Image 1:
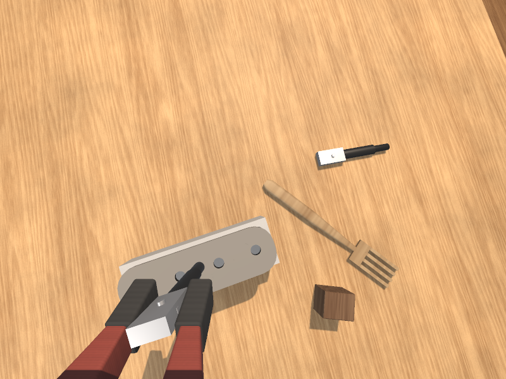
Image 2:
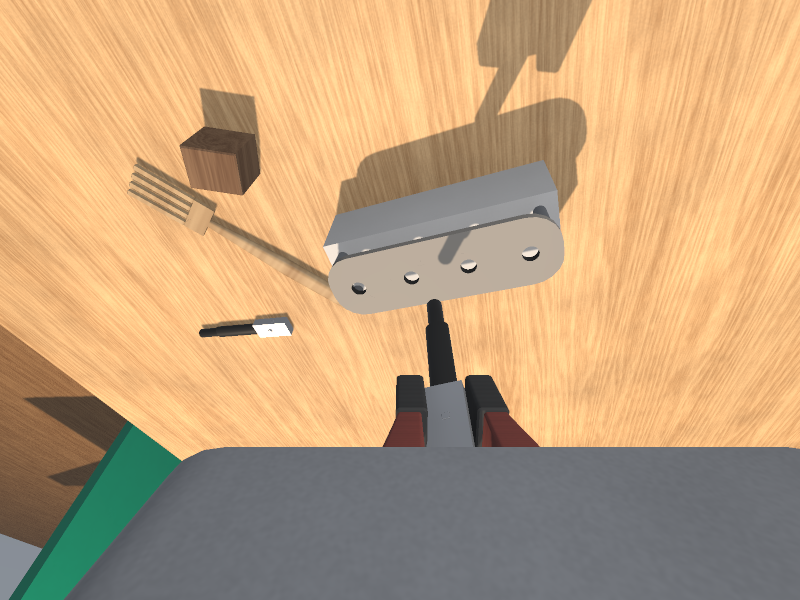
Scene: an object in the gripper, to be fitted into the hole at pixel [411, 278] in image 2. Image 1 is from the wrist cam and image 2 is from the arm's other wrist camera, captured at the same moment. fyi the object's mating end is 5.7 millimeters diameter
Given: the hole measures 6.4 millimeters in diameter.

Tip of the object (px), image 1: (199, 267)
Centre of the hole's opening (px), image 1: (218, 263)
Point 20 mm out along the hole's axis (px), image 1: (218, 272)
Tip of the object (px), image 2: (434, 304)
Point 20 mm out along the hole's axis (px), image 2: (406, 308)
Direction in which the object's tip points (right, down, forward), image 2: [0.00, -0.59, 0.81]
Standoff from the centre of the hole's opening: 14.5 mm
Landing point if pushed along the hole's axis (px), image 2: (435, 283)
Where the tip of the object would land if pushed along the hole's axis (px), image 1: (201, 260)

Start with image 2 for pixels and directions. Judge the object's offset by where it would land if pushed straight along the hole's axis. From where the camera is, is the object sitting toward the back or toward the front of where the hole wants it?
back

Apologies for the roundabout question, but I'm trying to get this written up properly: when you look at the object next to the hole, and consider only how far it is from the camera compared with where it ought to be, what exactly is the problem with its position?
It's too far from the camera

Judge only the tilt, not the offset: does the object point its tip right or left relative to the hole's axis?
Left

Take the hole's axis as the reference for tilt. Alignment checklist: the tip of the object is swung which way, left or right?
left

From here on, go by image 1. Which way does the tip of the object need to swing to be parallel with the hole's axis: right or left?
Left

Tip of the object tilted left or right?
Right
